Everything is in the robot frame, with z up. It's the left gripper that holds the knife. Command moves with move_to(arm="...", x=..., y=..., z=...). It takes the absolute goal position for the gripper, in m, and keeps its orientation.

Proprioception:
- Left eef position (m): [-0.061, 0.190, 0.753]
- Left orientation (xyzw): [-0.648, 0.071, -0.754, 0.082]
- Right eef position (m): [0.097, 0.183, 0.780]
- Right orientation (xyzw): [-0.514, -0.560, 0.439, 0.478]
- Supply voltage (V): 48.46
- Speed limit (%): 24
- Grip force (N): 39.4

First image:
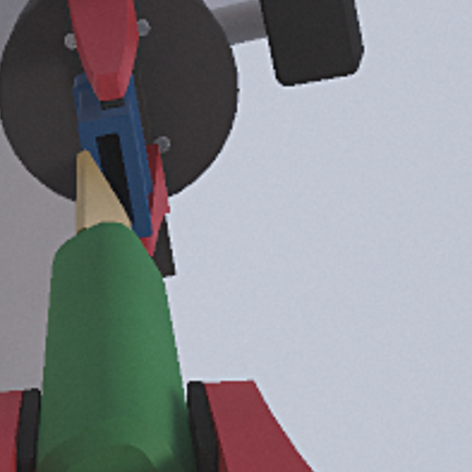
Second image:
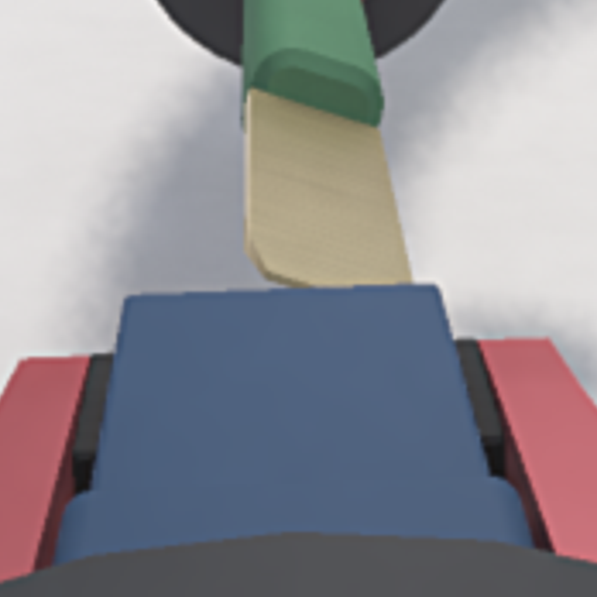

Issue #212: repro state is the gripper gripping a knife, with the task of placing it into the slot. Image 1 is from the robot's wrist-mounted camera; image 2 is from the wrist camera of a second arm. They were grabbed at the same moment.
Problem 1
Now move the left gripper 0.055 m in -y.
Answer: move_to(arm="left", x=-0.061, y=0.135, z=0.753)
